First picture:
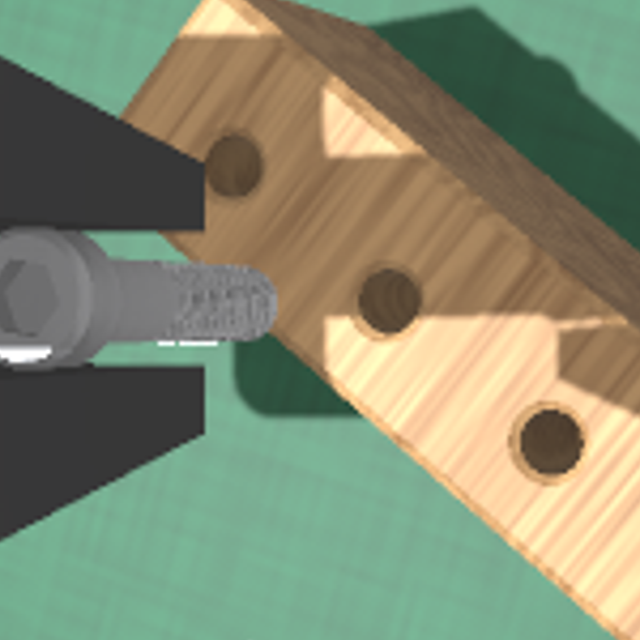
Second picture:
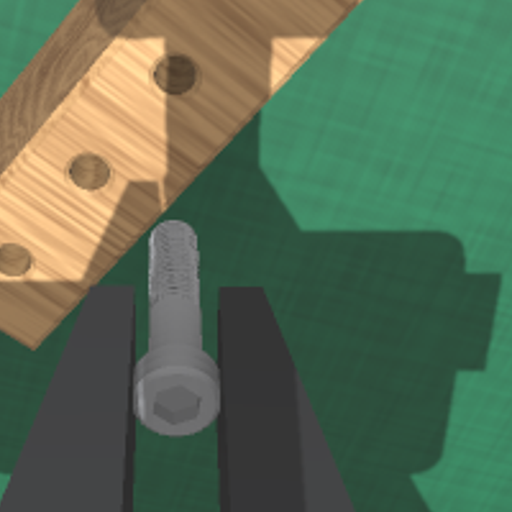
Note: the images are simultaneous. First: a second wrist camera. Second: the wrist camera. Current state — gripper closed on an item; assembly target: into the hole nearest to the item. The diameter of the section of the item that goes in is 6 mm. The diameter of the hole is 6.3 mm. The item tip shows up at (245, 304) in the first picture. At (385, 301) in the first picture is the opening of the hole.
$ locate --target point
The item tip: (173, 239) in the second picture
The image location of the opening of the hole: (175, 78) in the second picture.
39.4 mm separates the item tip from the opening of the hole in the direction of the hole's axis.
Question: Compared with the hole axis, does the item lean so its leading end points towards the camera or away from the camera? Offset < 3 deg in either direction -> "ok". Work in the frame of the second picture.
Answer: ok
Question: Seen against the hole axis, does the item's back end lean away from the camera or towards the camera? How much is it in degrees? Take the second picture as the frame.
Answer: towards, 1 deg
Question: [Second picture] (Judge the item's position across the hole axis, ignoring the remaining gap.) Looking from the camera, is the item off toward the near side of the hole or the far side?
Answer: Far side
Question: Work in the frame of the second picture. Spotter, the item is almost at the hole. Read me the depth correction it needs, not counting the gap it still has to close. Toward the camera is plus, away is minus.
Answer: +3 mm
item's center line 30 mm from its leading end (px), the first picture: (46, 298)
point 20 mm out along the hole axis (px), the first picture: (303, 302)
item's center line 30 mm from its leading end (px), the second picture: (176, 388)
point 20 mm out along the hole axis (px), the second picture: (174, 142)
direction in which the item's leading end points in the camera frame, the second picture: [-0.03, -0.59, 0.80]
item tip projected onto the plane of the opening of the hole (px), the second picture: (174, 98)
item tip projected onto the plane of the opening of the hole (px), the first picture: (418, 303)
